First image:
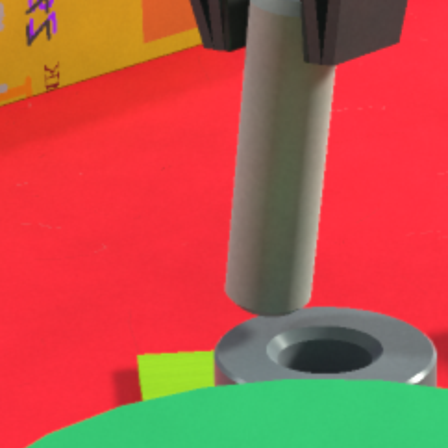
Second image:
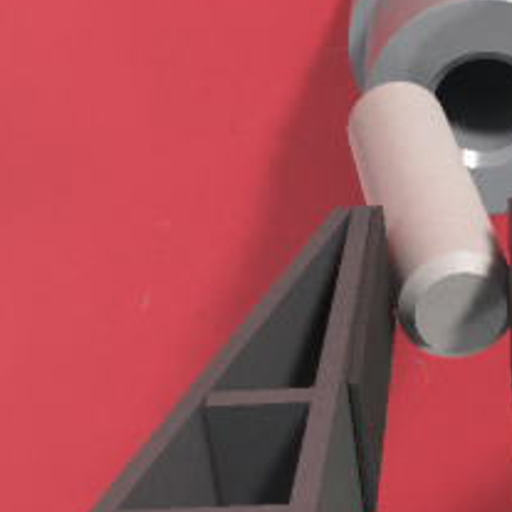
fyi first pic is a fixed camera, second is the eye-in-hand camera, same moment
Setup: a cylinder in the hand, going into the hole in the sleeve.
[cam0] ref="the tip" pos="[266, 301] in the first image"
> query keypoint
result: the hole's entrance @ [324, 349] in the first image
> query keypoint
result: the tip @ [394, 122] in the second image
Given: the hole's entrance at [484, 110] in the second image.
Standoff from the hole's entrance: 3.1 mm
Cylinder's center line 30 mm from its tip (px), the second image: [445, 267]
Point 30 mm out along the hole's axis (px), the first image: [323, 90]
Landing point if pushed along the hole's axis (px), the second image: [394, 110]
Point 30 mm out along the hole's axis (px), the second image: [503, 253]
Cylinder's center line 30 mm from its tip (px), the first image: [290, 56]
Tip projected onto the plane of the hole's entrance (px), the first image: [267, 325]
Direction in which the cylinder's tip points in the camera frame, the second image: [-0.14, -0.46, 0.88]
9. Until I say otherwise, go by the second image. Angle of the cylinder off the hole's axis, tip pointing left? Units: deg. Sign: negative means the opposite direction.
8
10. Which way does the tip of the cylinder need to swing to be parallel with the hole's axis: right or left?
Right
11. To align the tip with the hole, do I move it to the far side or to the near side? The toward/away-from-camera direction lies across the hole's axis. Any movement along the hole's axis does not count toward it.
Far side
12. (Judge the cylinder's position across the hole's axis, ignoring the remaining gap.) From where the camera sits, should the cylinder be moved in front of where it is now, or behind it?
behind
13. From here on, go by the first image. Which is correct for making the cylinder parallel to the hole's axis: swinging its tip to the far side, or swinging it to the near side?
Near side
